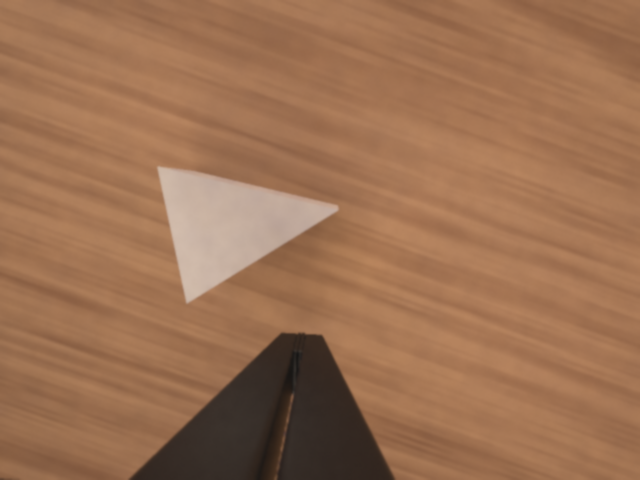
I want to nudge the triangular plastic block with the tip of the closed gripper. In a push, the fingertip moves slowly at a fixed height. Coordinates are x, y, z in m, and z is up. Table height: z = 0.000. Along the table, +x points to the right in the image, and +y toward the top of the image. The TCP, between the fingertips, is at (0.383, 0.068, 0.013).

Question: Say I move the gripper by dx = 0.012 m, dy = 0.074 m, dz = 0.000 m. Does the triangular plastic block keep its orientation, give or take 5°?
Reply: No.

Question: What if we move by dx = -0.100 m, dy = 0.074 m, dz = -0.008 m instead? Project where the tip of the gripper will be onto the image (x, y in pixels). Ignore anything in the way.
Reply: (38, 153)
